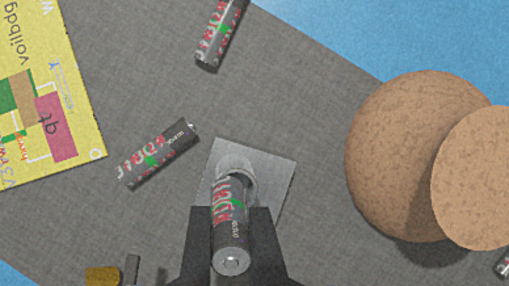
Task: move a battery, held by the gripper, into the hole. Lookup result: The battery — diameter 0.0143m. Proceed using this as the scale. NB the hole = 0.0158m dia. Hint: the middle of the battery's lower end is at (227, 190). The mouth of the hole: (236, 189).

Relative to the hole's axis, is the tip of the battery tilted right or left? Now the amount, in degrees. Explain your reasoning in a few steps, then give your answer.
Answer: Tip at (227, 190)
50 mm back along its center line: (231, 261)
If it were straight, that would be at (228, 220)
The difference has a component of 3.6 px right
At about 3.0 px/mm, that's 3.6 / 3.0 = 1.2 mm
Its rear end leans asin(1.2 / 50) = 1° that way, so its tip points left
Final answer: Left, 1°
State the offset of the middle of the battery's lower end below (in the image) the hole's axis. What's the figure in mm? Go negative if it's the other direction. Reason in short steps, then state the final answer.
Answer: Tip at (227, 190), hole at (236, 189)
Gap along the axis ≈ 3.9 mm
Pushed straight in, it lands at (227, 188)
Its miss has a component of 1.4 px up in the image
Scale that way ≈ 2.24 px/mm
Offset = 1.4 / 2.24 = 0.6 mm
Final answer: -0.6
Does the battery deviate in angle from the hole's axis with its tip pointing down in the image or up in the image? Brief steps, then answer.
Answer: Tip at (227, 190)
50 mm back along its center line: (231, 261)
If it were straight, that would be at (228, 220)
The difference has a component of 42.8 px down in the image
At about 2.81 px/mm, that's 42.8 / 2.81 = 15.2 mm
Its rear end leans asin(15.2 / 50) = 18° that way, so its tip points up in the image
Final answer: Up
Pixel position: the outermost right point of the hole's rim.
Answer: (254, 189)
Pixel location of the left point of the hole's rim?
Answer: (218, 189)
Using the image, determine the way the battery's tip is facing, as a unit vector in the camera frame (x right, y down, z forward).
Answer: [0.03, -0.30, 0.95]
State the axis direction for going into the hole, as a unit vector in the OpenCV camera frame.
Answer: [0.05, 0.00, 1.00]
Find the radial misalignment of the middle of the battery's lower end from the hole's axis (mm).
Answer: 4.0 mm
